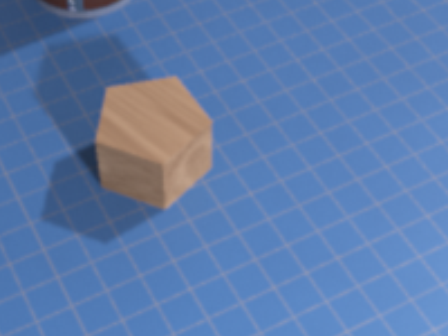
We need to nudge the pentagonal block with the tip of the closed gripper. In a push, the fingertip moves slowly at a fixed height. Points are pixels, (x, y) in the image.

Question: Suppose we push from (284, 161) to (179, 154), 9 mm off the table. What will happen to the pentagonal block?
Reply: It slides along with almost no turn.
